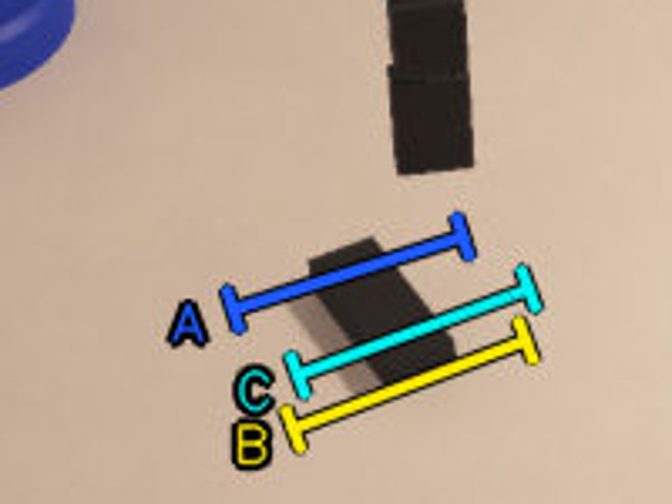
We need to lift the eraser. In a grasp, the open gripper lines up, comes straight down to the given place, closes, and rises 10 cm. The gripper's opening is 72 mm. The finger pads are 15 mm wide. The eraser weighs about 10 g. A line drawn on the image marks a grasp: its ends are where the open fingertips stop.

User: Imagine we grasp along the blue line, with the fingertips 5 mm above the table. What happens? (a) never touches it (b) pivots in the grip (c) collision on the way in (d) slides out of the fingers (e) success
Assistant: e
